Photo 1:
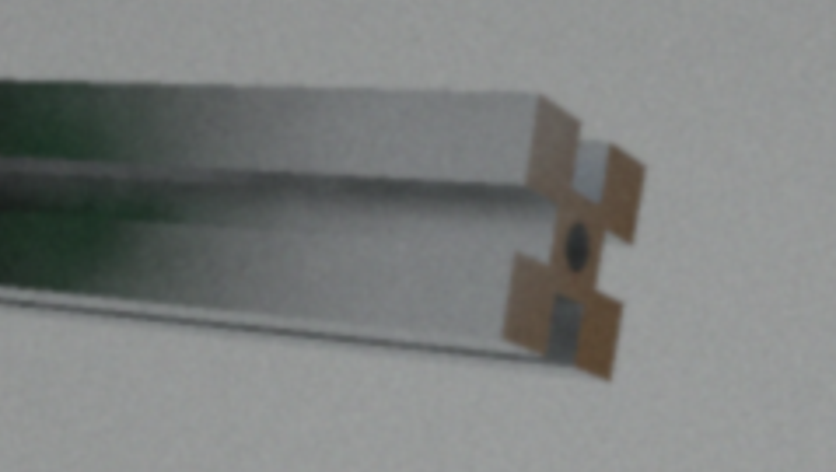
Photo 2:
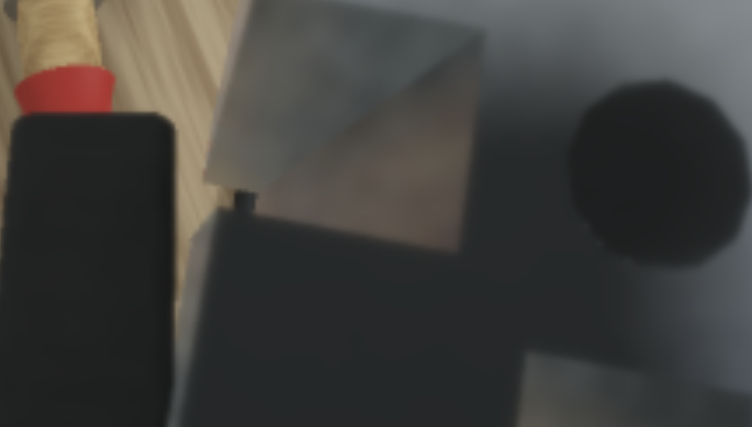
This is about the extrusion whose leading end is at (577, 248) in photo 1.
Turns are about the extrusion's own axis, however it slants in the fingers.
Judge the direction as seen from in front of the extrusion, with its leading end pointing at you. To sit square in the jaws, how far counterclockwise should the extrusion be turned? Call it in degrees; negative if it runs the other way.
-11
